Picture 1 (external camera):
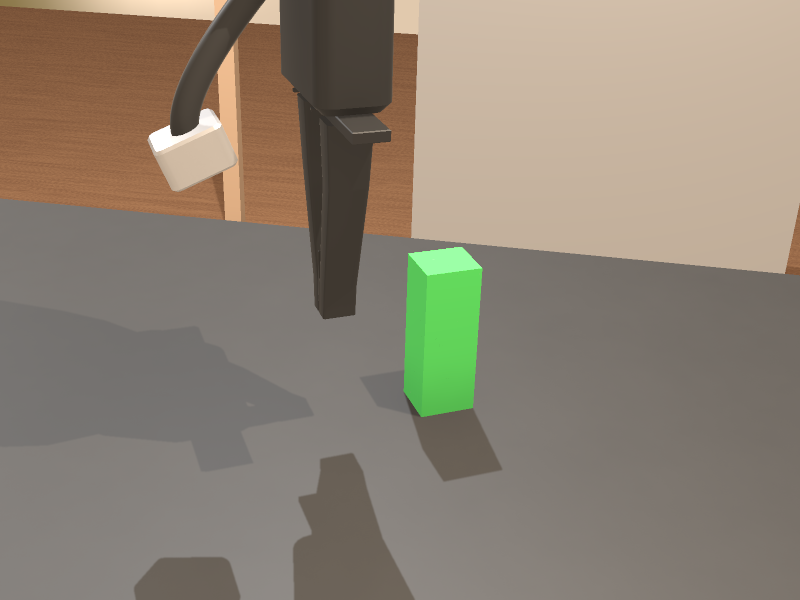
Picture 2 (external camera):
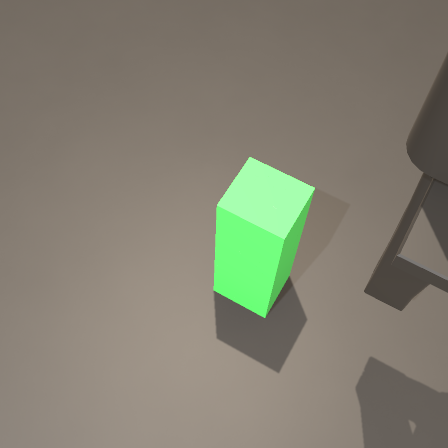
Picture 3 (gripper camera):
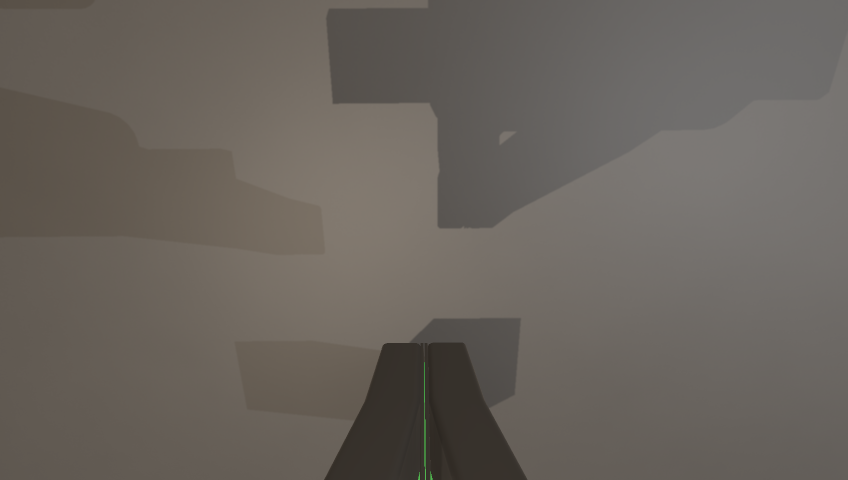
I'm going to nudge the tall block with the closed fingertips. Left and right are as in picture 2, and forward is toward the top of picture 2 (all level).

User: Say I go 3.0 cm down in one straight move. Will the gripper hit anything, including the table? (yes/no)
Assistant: no
